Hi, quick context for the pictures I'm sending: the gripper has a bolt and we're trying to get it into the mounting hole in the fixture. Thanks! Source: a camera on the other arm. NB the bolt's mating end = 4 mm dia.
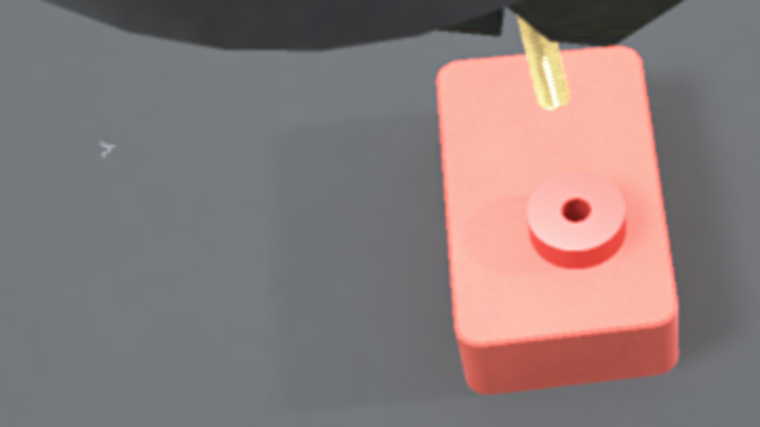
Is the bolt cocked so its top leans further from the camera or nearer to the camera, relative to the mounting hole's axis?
further

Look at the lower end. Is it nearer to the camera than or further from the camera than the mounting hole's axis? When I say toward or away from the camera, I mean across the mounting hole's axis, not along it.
nearer

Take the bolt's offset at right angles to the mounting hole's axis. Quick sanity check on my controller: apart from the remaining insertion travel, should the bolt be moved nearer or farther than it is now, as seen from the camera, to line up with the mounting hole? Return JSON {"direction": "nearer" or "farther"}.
{"direction": "farther"}

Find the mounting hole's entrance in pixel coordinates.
[576, 210]

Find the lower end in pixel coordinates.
[554, 100]

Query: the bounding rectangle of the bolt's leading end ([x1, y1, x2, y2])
[538, 90, 570, 110]

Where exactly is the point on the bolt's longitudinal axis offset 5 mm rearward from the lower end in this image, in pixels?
[546, 67]

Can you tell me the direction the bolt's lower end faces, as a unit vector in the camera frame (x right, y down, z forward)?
[0.09, 0.73, 0.68]

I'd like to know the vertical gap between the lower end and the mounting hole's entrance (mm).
39.0

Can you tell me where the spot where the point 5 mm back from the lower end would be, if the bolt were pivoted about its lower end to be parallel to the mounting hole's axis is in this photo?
[551, 74]

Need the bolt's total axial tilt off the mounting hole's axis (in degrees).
16.4
